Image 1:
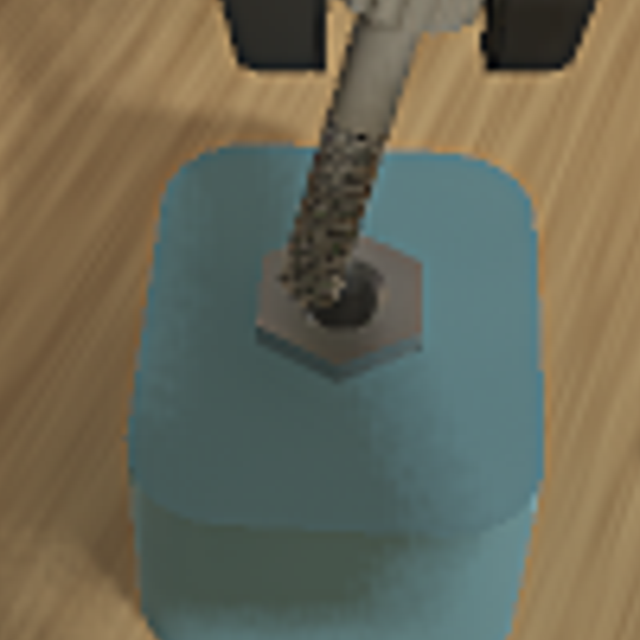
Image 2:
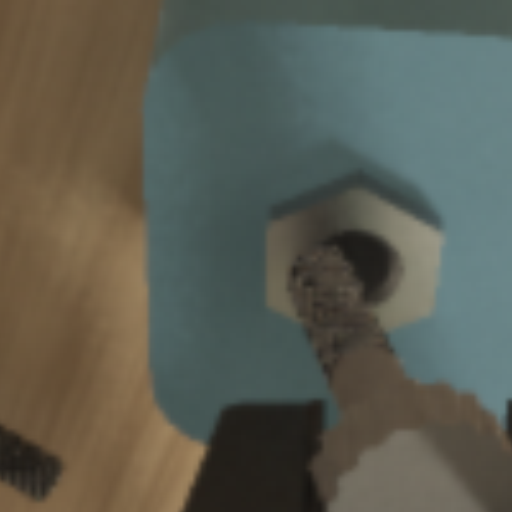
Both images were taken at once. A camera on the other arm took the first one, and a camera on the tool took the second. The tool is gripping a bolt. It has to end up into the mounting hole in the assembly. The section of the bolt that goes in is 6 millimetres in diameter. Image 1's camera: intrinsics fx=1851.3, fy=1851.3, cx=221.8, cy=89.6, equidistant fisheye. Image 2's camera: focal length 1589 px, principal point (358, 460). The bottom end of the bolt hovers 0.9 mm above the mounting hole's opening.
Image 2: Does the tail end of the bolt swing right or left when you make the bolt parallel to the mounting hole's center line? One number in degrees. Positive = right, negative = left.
-13

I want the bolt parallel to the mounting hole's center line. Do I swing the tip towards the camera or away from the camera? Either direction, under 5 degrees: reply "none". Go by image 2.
towards

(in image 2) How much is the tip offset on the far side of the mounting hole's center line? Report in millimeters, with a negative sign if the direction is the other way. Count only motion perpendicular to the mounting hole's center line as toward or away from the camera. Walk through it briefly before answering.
Image 2: tip at (317, 275), mounting hole at (352, 270)
Image 1: tip at (309, 285), mounting hole at (341, 293)
Let g be the gap along the axis, d the offset away from image 2's camera, and s the offset to the right in image 2
s ≈ -3.0 mm
In image 2 it looks 0.5 mm out along the axis: 0.6 g + 0.8 d + 0.01 s = 0.5
In image 1 it looks 0.5 mm out along the axis: 0.66 g - 0.75 d + 0.03 s = 0.5
Solving: g = 0.9 mm, d = 0.0 mm
Final answer: 0.0
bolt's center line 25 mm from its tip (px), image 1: (377, 60)
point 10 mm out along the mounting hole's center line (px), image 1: (344, 219)
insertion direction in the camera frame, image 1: [0.01, 0.74, 0.67]
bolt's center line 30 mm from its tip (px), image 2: (400, 452)
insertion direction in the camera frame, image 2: [0.00, -0.69, 0.73]
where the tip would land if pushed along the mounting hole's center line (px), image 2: (317, 269)
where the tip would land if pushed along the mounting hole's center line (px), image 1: (308, 292)

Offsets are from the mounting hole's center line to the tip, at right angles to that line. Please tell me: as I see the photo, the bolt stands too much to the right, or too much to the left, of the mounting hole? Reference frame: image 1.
Too much to the left
